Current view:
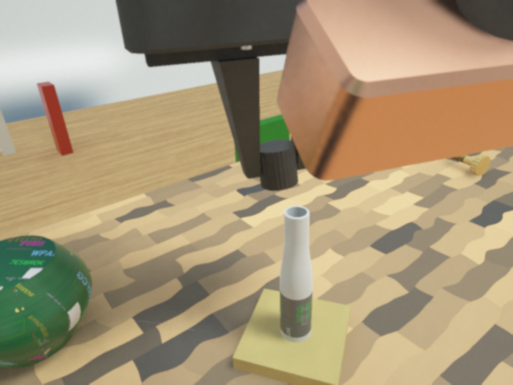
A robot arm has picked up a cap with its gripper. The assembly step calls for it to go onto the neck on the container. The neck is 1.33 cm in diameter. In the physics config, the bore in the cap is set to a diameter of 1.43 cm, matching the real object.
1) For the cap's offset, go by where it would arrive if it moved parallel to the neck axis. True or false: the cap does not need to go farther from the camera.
True
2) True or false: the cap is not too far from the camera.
False
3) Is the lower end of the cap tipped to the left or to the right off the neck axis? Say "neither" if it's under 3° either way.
right
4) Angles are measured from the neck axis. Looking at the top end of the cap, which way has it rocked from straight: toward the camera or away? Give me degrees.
Away from the camera, 2.7°
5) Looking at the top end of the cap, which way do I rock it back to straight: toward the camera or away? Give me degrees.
Toward the camera, 2.7°
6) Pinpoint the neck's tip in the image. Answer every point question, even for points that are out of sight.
[296, 211]
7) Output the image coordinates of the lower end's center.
[279, 182]
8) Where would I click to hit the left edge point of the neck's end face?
[283, 211]
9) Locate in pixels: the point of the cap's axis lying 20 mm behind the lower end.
[275, 146]
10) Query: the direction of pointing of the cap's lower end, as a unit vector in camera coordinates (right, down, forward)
[0.14, 0.90, 0.42]
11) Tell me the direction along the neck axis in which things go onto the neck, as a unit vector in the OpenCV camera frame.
[0.04, 0.88, 0.47]
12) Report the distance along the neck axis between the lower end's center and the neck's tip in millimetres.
13.0 mm
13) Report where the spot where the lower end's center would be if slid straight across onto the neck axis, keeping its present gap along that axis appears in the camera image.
[296, 189]
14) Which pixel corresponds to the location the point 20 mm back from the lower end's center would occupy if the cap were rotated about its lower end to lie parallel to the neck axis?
[279, 147]
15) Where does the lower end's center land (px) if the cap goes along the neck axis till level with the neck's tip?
[279, 204]
